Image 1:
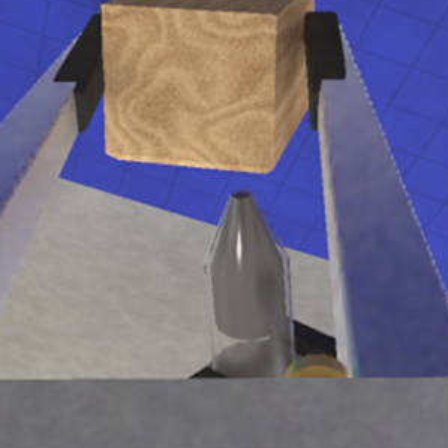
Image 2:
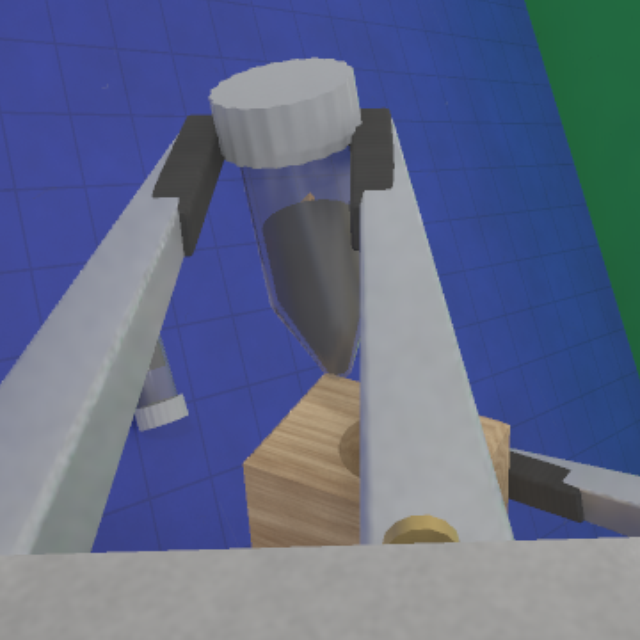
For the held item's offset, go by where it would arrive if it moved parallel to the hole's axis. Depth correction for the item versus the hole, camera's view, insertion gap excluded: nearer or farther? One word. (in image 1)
nearer

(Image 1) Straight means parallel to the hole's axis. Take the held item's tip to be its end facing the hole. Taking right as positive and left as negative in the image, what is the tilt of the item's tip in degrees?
-5°

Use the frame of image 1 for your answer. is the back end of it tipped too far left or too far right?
right

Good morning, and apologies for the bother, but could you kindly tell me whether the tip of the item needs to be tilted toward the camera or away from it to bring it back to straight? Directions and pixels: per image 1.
Away

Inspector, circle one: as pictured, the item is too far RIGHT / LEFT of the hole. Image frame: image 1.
Right

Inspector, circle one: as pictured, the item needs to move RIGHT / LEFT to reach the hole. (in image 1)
Left

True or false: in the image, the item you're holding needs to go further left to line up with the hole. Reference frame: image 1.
True
